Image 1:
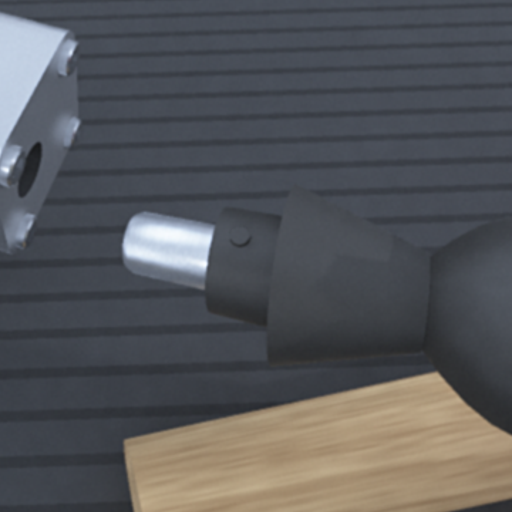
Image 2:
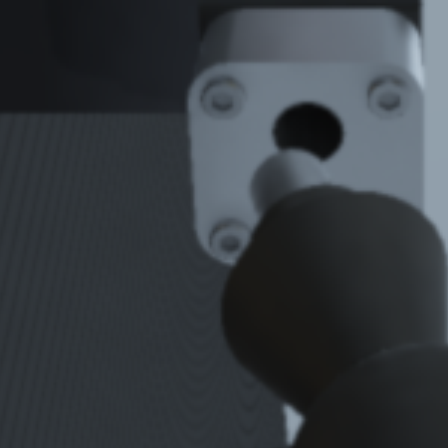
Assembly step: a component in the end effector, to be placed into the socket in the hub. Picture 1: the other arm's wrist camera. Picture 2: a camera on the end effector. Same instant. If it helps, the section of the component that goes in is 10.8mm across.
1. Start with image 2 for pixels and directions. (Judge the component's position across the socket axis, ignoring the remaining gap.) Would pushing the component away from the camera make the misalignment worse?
No

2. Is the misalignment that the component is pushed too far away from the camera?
No

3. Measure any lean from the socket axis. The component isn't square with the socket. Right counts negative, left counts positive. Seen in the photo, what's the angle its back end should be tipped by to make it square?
16.9°

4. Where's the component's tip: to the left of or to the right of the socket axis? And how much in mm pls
2.6 mm left

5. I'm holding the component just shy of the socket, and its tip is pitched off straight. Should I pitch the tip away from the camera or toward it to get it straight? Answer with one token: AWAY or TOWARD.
TOWARD

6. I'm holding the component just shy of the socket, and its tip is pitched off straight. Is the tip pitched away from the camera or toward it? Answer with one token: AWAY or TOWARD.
AWAY
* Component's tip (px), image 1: [133, 241]
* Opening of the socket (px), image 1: [30, 169]
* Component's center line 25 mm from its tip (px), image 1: [278, 271]
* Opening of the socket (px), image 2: [308, 133]
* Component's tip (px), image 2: [285, 180]
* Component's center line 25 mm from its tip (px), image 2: [335, 289]
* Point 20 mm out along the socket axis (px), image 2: [302, 207]
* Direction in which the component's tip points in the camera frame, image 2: [-0.29, -0.34, 0.90]
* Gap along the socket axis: 22.6 mm
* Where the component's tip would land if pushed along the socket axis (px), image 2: [294, 98]
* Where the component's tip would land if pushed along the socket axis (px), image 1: [18, 201]

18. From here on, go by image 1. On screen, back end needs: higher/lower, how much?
Lower, 7.0°

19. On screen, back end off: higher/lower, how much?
Higher, 7.0°
